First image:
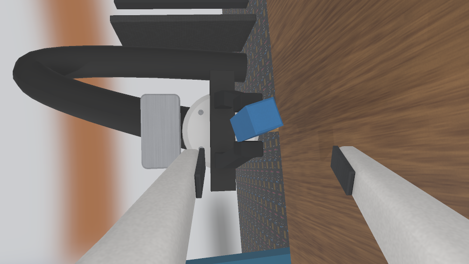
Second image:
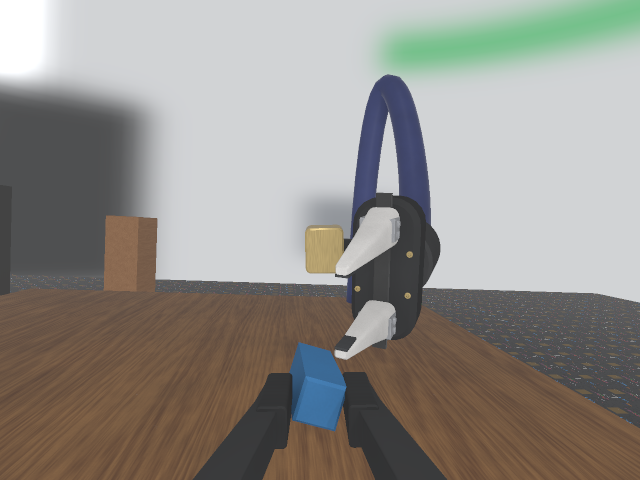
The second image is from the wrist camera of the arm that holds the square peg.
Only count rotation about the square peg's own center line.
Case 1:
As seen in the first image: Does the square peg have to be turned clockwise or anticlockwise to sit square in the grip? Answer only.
Clockwise
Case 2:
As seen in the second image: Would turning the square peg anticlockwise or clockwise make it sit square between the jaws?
Anticlockwise
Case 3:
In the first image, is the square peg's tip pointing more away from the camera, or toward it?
Toward
